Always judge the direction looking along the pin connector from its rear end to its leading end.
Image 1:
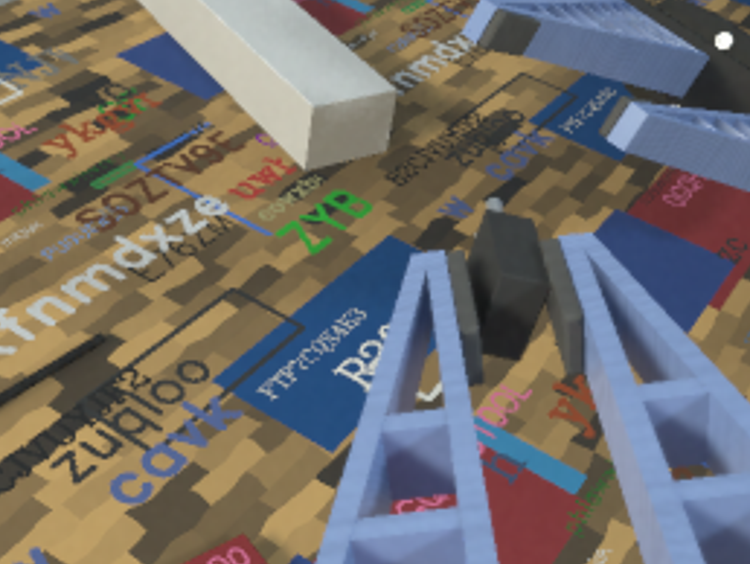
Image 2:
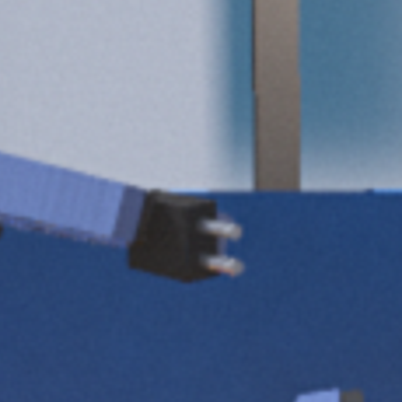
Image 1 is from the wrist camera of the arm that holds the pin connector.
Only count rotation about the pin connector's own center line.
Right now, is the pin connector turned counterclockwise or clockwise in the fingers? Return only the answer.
clockwise
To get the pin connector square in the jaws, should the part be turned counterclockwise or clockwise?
counterclockwise
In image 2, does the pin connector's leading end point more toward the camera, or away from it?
toward
